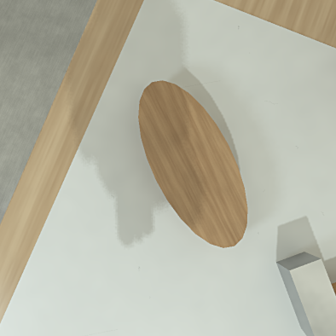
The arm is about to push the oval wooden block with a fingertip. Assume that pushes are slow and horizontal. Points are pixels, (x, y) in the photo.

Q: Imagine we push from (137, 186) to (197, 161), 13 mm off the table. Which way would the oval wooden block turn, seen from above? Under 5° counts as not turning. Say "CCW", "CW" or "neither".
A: neither
